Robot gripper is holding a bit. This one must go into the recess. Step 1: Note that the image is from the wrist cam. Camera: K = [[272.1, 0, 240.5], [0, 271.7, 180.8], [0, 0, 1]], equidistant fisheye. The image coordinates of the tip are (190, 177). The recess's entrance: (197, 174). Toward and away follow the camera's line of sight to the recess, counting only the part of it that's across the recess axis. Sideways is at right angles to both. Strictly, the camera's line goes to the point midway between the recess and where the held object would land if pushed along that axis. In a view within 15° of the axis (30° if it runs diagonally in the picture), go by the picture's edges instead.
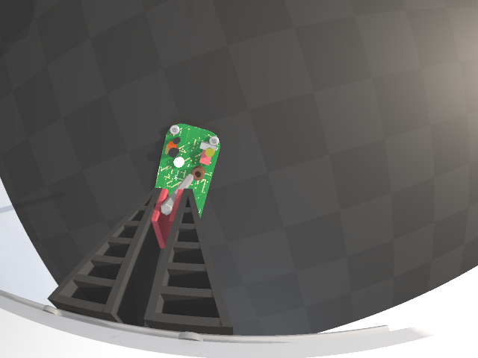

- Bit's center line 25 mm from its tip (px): (181, 188)
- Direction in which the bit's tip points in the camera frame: [-0.03, -0.21, 0.98]
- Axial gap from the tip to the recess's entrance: 44 mm
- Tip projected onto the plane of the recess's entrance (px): (201, 157)
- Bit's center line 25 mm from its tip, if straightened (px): (180, 194)
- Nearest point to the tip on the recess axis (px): (185, 198)

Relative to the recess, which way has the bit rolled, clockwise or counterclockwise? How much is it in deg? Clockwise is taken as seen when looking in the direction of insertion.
Can't tell exactly from this view: probably between 11.0 degrees counterclockwise and 52.0 degrees counterclockwise. A closer look or another angle would help.

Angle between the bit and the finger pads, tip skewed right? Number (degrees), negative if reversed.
-3.2

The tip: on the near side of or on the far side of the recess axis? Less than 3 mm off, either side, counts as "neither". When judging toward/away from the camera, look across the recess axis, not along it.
Near side

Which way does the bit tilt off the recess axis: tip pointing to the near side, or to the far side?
Far side

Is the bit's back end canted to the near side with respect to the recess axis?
Yes
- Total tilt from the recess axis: 7.3 degrees
